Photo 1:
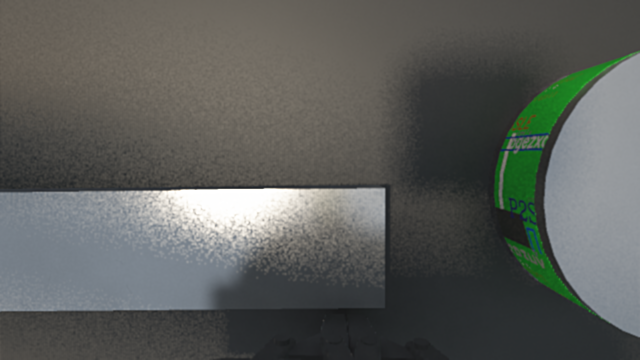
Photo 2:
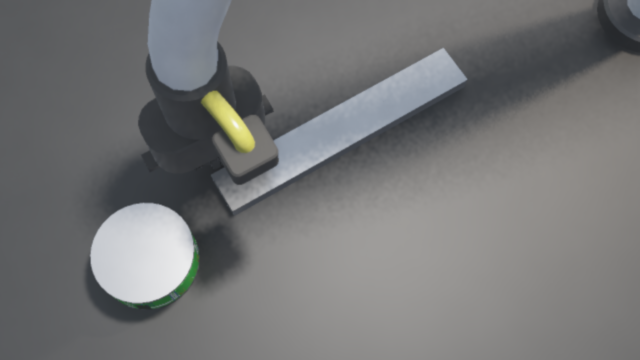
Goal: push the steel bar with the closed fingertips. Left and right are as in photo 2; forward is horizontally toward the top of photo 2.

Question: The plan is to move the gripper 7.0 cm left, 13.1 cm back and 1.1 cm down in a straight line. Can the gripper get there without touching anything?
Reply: No
